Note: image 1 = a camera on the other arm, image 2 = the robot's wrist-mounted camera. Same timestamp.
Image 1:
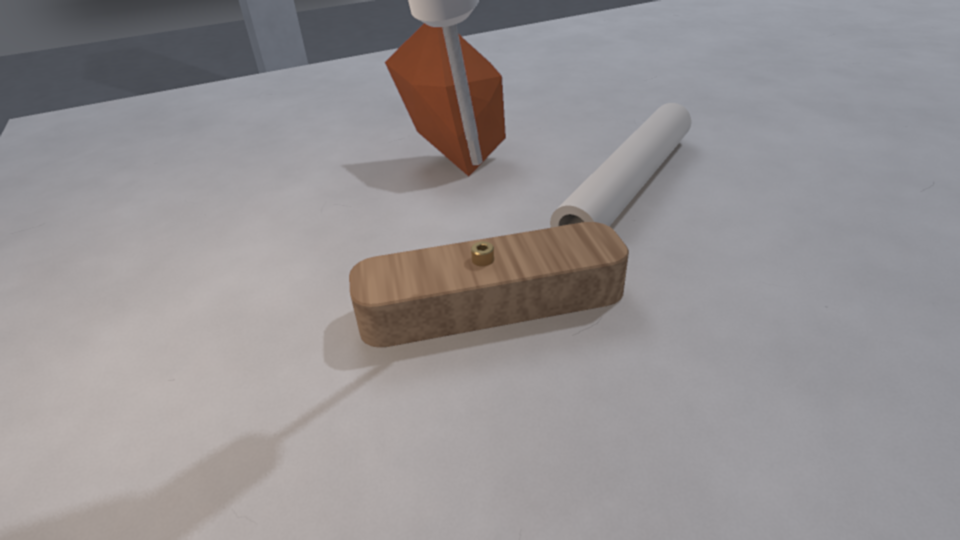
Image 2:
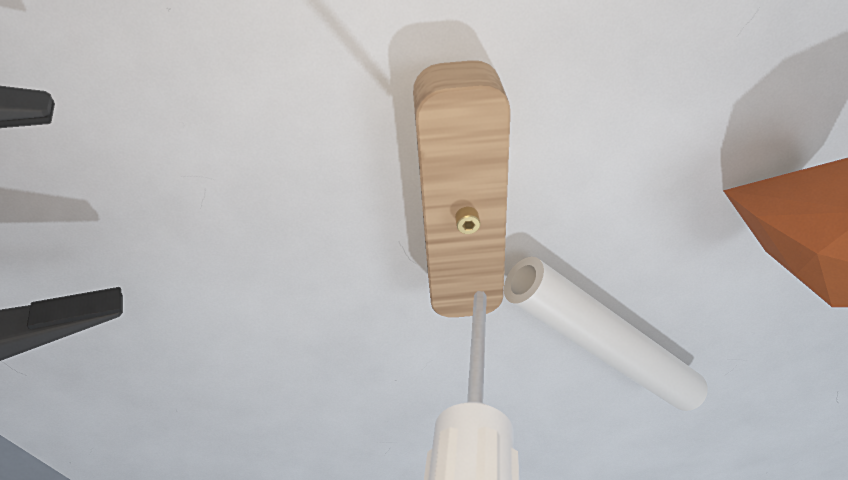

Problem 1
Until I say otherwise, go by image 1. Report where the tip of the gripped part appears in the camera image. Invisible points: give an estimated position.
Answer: (477, 162)

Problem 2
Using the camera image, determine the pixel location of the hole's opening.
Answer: (482, 247)

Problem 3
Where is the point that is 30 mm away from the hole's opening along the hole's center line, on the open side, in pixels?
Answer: (478, 174)

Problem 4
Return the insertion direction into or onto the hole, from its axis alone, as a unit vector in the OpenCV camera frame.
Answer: [0.05, 0.80, 0.60]

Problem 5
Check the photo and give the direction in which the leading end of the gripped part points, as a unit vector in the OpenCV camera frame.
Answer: [0.16, 0.66, 0.73]

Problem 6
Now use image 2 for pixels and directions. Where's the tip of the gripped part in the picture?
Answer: (480, 295)

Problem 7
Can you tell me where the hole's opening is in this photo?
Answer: (468, 225)

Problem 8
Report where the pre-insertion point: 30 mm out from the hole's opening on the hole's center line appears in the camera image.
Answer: (480, 284)

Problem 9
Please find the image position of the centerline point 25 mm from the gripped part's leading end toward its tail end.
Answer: (477, 350)

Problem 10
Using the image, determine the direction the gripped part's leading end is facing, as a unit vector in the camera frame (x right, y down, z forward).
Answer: [0.11, -0.53, 0.84]

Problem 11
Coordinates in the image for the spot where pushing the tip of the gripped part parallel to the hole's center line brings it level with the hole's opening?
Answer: (466, 225)

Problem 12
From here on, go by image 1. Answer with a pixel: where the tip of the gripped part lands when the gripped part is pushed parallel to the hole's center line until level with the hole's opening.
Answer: (482, 248)

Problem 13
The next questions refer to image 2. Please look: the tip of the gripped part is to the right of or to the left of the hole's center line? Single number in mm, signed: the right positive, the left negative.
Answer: -0.7

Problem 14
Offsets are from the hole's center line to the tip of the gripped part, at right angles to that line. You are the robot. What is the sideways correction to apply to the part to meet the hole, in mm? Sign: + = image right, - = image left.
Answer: +0.7 mm

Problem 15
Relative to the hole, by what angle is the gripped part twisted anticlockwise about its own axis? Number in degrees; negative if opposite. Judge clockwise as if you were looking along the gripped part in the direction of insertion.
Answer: -2

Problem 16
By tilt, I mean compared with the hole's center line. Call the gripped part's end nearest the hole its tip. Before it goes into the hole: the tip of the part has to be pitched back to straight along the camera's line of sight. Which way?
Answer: Toward the lens

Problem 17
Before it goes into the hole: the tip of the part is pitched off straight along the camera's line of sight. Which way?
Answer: Away from the lens

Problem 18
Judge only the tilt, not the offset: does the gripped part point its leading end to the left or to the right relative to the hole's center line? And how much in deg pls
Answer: 8° right

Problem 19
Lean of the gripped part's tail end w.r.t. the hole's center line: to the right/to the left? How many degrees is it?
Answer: 8° left

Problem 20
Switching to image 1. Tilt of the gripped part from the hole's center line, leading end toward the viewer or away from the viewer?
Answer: away

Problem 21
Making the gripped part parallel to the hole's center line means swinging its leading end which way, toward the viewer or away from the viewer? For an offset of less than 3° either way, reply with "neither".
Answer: toward

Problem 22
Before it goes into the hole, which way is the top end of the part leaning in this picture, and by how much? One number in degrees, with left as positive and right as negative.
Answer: 7°

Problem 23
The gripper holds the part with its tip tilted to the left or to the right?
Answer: The tip is tilted to the right.
